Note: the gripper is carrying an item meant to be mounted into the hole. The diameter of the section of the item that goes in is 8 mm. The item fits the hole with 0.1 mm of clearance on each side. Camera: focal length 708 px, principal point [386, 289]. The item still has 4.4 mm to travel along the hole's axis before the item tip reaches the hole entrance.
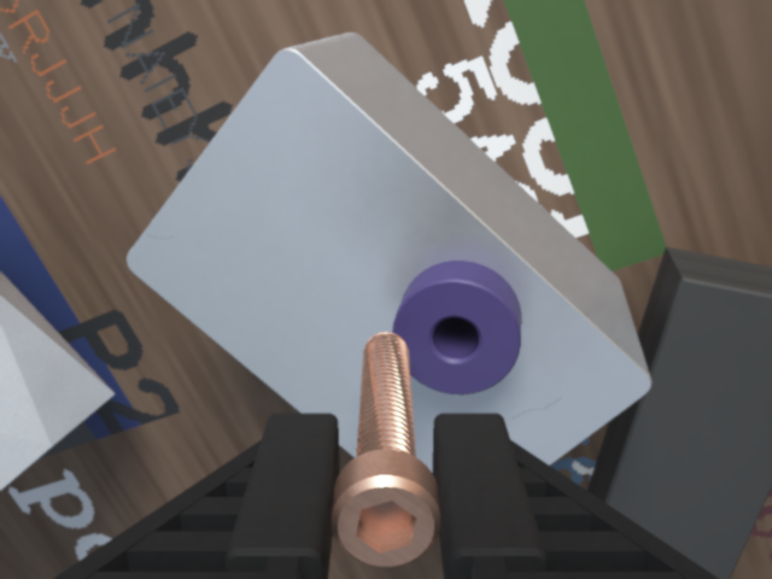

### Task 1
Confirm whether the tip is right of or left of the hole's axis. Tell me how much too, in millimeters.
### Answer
11.0 mm left
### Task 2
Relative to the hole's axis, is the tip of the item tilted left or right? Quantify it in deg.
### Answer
9.3° left
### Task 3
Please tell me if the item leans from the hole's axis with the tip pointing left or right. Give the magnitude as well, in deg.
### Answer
9.3° left
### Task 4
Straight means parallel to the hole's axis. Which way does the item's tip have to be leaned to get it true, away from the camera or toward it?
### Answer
Toward
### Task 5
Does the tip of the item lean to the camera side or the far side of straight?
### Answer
It leans to the far side, by 5.9°.
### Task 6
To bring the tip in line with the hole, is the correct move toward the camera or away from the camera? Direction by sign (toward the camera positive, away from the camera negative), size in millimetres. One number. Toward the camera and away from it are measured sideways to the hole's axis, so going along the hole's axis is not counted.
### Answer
3.9
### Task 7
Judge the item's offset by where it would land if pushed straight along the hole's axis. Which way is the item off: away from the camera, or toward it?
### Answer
away
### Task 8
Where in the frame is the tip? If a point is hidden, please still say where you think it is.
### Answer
[386, 351]
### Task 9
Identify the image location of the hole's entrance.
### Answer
[455, 340]
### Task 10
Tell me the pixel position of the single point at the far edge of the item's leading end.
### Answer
[380, 371]
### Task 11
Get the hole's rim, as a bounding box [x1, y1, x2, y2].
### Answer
[432, 318, 478, 360]
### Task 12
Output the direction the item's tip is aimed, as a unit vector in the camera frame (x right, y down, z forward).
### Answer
[0.00, -0.34, 0.94]
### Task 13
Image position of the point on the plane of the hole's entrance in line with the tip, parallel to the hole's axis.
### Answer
[390, 340]
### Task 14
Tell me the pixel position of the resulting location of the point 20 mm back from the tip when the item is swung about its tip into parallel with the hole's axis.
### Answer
[361, 414]
